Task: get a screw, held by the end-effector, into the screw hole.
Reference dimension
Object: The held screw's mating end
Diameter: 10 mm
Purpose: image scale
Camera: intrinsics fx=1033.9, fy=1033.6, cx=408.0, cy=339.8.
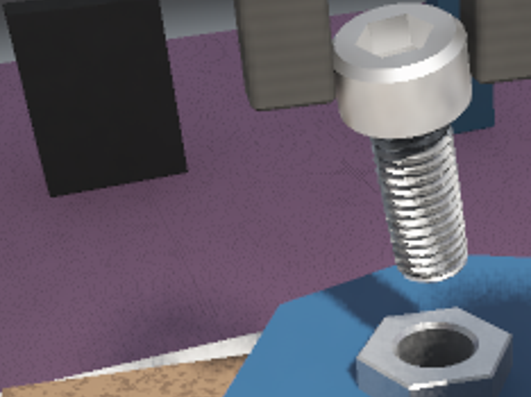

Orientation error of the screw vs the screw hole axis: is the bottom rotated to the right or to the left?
right
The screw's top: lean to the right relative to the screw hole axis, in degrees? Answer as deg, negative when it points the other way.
-5
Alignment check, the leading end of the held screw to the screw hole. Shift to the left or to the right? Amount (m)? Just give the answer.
0.0000 m
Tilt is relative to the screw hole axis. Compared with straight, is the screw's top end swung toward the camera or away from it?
The top end is swung toward the camera.
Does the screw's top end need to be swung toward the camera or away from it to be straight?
The top end needs to be swung away from the camera.
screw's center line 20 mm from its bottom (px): (411, 135)
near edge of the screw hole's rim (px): (435, 365)
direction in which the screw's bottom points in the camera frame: [0.14, 0.68, 0.72]
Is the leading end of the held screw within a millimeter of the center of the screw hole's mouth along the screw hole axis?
no
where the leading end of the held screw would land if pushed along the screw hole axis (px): (435, 343)
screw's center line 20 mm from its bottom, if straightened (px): (426, 113)
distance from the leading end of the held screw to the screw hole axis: 0.0002 m
